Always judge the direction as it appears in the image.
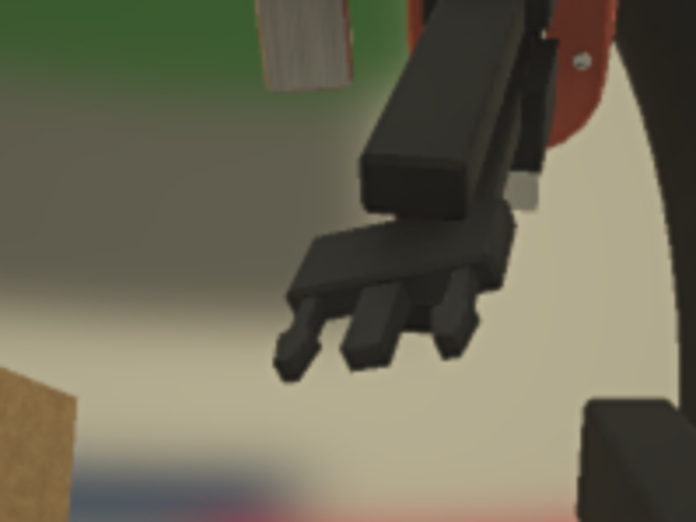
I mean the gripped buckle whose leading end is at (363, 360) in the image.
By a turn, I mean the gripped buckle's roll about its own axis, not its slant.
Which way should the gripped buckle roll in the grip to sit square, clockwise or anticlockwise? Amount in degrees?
clockwise, 19°
